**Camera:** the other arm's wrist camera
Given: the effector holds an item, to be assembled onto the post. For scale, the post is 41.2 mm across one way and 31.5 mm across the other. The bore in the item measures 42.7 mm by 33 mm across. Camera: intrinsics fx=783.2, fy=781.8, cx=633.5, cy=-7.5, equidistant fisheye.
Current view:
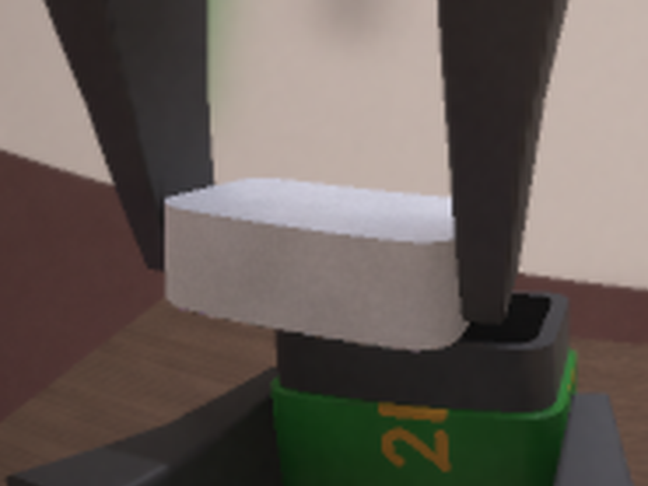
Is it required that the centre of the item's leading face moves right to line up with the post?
yes
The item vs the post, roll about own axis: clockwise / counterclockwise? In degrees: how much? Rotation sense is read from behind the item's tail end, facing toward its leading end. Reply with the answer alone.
0°
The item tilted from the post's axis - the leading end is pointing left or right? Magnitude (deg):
left, 2°
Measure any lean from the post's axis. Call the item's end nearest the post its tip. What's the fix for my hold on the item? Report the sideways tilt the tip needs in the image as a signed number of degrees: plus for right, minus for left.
2°
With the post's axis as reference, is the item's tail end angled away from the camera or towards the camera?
towards
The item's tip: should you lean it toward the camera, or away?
toward
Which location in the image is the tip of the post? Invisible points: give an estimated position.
[428, 311]
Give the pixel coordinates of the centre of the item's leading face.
[333, 298]
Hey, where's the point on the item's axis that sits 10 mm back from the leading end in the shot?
[333, 236]
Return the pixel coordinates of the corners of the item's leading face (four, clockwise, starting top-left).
[150, 302], [256, 255], [495, 285], [448, 356]
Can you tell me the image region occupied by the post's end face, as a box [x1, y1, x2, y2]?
[262, 279, 570, 350]
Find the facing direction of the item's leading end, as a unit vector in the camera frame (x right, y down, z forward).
[-0.05, 0.99, -0.10]
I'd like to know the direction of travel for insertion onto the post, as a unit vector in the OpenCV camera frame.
[0.00, 0.99, -0.13]
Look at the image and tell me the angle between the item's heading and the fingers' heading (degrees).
17°
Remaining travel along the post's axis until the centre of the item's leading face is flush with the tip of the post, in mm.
2 mm
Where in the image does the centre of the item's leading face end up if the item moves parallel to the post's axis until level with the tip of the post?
[334, 308]
